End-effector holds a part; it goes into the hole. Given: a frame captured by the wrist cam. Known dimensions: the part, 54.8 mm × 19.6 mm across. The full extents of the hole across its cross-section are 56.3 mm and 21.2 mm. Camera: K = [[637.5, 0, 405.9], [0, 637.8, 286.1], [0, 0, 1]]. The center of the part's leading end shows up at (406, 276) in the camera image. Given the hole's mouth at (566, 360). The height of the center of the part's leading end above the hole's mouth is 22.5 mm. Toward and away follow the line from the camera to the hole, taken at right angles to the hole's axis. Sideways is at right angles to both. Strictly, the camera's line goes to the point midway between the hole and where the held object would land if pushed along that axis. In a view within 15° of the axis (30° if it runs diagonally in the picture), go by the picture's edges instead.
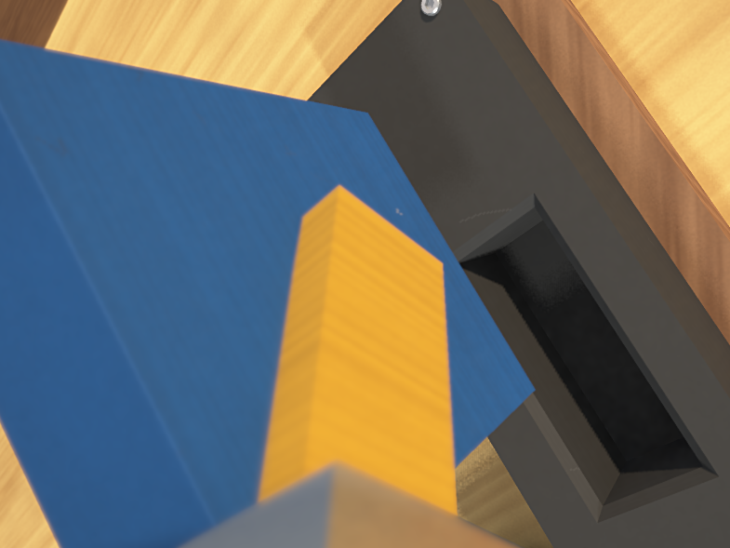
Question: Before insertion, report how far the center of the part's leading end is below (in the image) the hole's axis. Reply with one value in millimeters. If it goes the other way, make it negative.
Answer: -26.8

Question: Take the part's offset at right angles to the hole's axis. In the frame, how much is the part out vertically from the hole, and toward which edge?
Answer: 26.8 mm, toward the top edge

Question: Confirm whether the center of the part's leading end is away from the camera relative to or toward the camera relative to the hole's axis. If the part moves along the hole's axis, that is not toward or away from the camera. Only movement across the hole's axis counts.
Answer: Away

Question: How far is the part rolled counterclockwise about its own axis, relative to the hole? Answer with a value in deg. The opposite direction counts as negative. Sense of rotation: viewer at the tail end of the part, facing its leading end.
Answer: -0.9

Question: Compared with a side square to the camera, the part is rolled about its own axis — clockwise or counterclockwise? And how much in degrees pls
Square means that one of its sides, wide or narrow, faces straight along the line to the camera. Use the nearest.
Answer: Counterclockwise, 17.8 degrees

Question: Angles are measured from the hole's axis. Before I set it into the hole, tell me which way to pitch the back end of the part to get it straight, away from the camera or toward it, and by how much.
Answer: Away from the camera by 2.7°

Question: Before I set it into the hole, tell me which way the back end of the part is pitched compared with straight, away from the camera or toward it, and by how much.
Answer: Toward the camera by 2.7°
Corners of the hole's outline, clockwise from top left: (449, 265), (531, 207), (701, 470), (600, 510)
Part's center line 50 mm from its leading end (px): (188, 333)
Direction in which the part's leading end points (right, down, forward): [0.46, -0.14, 0.88]
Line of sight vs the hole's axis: 22.2 degrees
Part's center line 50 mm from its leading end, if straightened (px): (175, 339)
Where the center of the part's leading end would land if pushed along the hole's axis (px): (461, 261)
